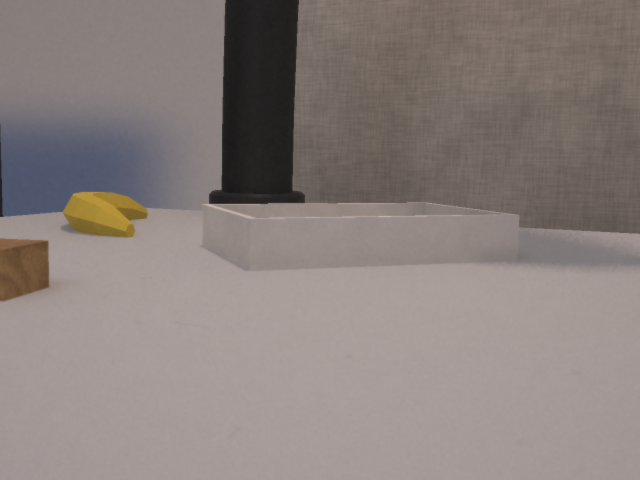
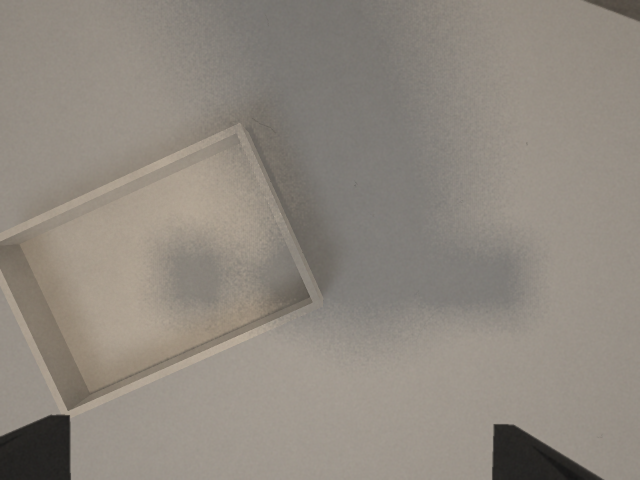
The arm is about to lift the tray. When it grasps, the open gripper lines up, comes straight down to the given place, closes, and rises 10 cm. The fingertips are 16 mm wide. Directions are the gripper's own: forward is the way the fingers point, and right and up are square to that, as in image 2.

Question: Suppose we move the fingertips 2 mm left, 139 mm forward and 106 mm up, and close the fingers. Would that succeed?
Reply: No.

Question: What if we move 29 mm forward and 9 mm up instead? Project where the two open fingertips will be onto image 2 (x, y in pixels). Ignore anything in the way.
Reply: (127, 366) and (456, 373)

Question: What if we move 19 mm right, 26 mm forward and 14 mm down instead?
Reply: (186, 451) and (523, 458)

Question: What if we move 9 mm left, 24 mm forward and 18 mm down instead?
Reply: (87, 463) and (425, 471)

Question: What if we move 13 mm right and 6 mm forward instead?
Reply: (136, 436) and (537, 445)
